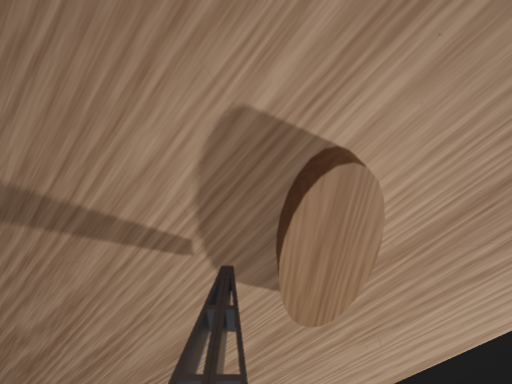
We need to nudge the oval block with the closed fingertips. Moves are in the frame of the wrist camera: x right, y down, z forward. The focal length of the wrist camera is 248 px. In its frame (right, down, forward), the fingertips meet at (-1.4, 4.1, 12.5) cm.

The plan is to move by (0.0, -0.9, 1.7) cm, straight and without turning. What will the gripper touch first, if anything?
The table

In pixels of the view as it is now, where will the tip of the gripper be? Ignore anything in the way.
(231, 247)

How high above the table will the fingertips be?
-0.8 cm
